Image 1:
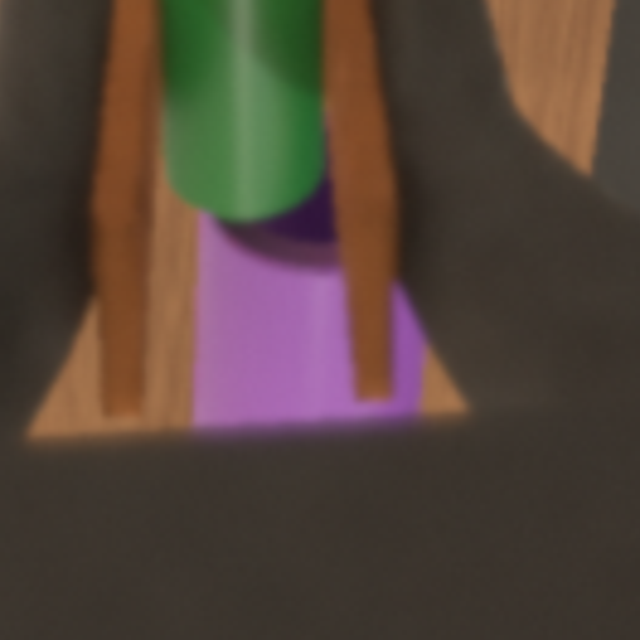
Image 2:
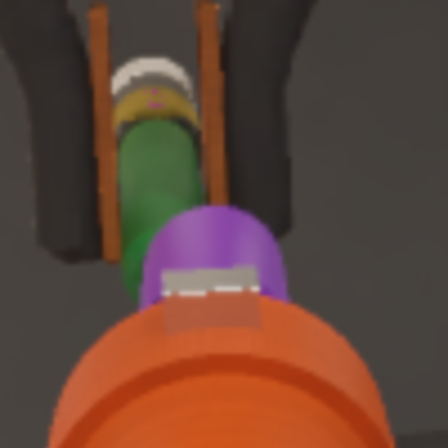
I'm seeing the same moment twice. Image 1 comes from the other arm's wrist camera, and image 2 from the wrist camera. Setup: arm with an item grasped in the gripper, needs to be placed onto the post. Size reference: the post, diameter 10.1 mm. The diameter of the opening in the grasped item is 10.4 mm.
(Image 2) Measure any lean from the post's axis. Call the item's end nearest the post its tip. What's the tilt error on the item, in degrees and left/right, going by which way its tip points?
3° right
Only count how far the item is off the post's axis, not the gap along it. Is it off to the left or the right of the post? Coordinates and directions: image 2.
right
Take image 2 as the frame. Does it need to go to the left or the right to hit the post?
left
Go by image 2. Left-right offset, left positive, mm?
-4.7 mm
